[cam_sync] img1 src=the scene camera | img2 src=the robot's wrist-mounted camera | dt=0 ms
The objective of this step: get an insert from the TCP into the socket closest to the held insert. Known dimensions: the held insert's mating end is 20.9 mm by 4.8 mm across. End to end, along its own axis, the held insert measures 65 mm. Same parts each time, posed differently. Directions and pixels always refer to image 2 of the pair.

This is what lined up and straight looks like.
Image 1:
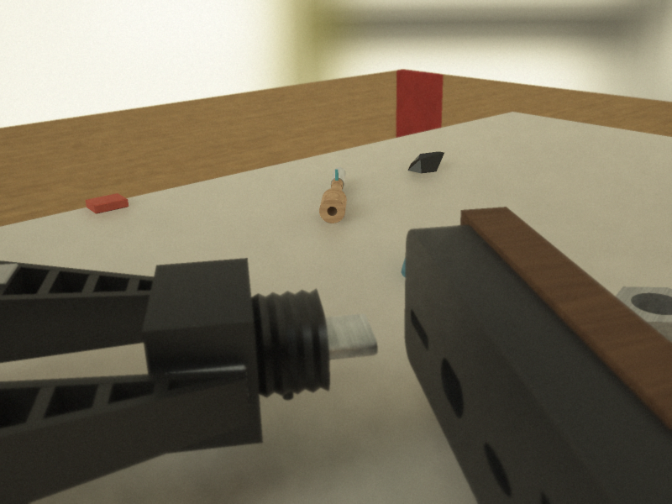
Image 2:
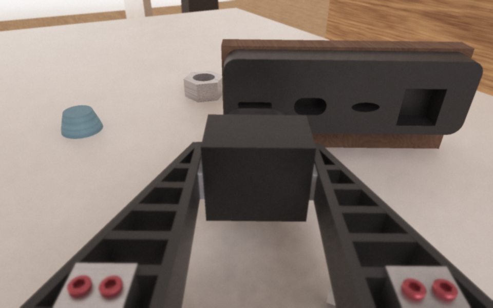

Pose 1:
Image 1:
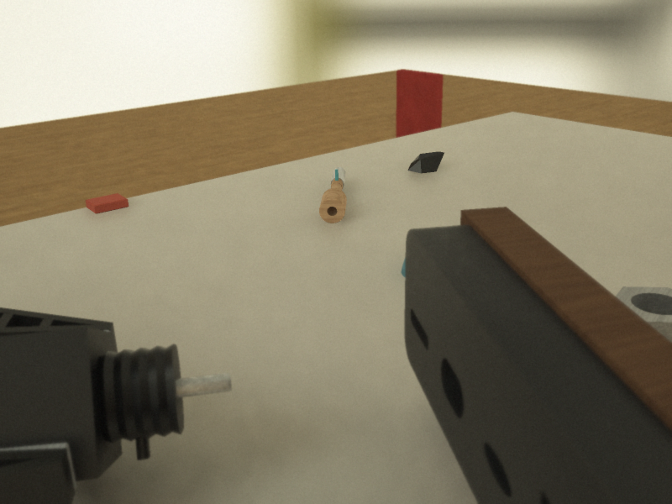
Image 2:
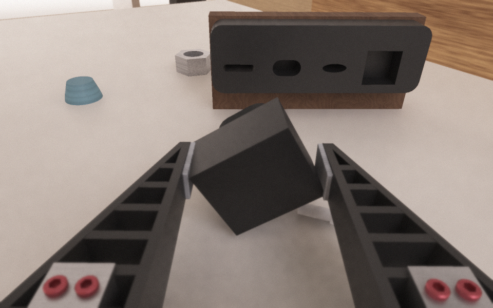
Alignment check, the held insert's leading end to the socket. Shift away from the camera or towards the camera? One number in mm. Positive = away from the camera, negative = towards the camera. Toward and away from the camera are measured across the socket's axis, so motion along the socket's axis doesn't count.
-8.9

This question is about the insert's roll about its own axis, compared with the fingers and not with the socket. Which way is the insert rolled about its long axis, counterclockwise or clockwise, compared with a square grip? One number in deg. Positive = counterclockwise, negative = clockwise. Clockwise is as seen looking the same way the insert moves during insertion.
29.5

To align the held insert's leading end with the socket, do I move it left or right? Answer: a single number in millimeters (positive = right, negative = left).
-4.9
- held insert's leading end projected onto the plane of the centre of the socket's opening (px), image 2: (246, 80)

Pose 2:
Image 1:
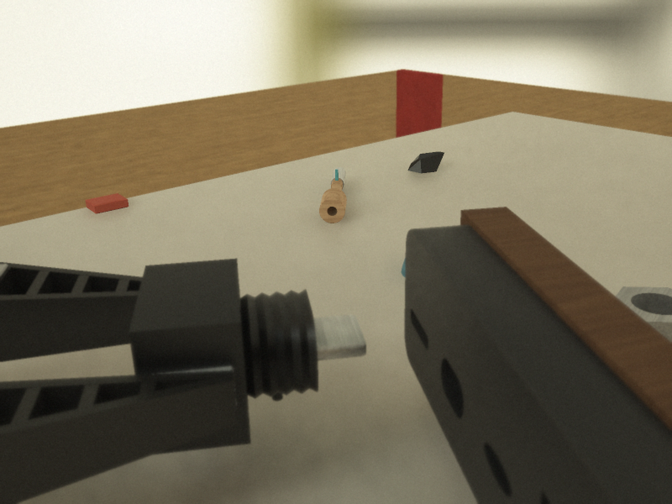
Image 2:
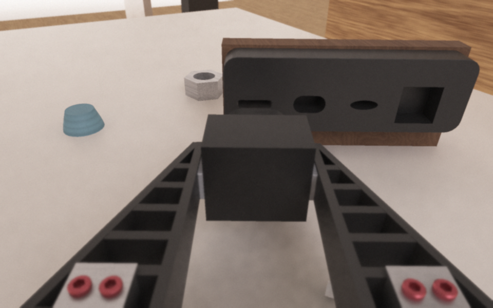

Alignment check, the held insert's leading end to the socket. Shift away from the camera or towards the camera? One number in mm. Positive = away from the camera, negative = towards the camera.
0.1

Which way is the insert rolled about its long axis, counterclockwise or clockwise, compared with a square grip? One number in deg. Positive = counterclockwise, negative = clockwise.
0.0

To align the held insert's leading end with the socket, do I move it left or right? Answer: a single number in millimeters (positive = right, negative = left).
0.0
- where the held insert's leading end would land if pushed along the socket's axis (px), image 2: (254, 103)
